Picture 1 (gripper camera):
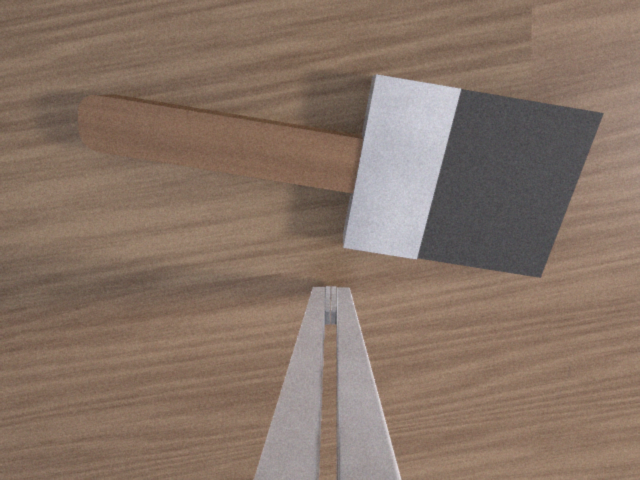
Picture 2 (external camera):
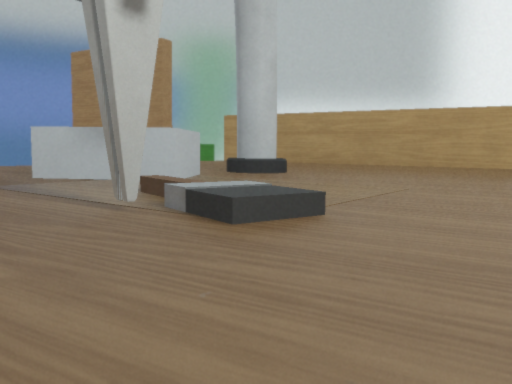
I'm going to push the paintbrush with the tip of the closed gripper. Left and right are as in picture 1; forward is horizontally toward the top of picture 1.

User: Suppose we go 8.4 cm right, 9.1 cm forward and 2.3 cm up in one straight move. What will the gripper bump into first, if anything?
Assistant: The paintbrush
